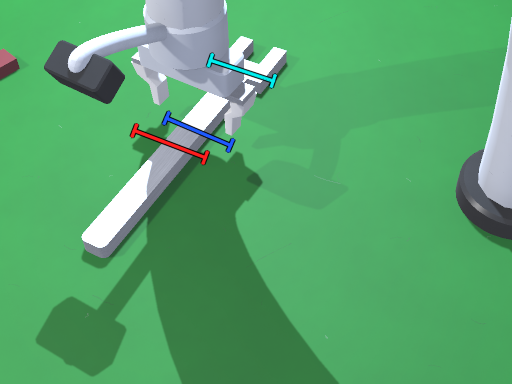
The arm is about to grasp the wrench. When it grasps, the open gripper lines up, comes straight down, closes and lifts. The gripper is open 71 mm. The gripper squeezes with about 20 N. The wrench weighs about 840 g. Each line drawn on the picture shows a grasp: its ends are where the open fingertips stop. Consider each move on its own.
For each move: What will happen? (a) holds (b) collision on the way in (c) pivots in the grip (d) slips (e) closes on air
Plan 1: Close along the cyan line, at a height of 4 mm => c
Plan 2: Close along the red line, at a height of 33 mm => e
